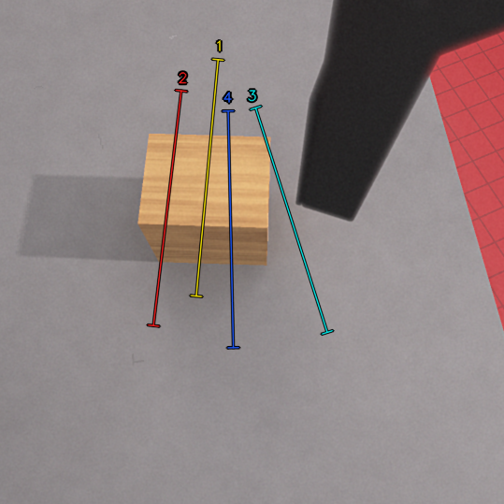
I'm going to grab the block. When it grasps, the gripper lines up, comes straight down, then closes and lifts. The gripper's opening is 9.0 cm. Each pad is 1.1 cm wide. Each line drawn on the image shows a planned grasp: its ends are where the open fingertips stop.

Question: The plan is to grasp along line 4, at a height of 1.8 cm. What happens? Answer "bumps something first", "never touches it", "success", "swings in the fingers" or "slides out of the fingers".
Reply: success
